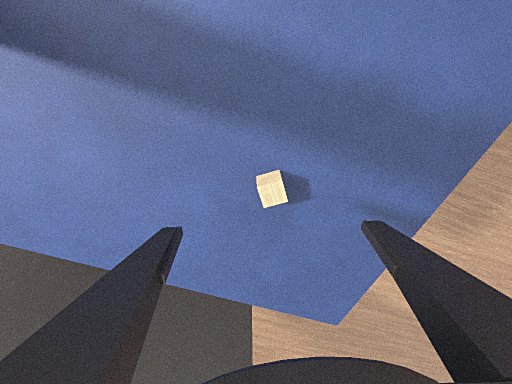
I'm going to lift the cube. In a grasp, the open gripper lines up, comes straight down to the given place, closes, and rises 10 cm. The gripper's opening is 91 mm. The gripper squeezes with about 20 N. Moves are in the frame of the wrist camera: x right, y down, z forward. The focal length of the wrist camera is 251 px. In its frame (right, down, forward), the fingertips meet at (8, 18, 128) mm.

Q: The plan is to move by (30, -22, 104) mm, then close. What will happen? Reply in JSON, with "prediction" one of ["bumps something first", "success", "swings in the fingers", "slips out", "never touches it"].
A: {"prediction": "success"}

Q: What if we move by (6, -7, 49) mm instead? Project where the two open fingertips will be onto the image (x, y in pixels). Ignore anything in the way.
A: (212, 209) and (340, 205)

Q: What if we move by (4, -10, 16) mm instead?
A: (198, 209) and (356, 204)
